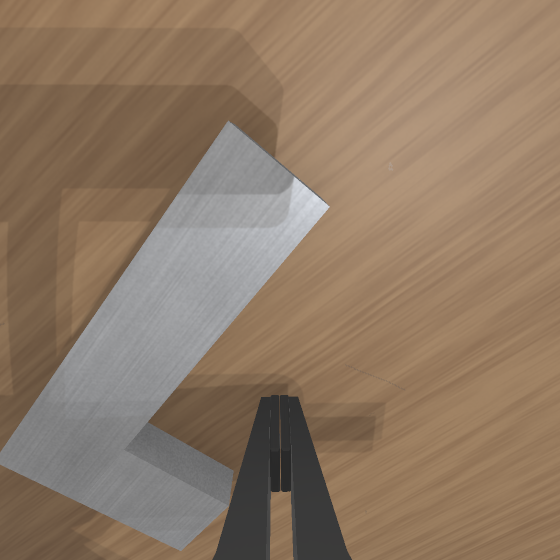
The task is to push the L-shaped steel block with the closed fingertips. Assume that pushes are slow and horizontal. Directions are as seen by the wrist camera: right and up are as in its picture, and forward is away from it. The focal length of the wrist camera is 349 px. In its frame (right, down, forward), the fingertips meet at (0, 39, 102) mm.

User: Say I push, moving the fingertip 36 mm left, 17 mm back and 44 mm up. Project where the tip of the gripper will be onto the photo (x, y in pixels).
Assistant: (130, 261)

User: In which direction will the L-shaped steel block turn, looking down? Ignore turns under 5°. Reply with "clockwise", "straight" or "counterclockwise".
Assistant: counterclockwise
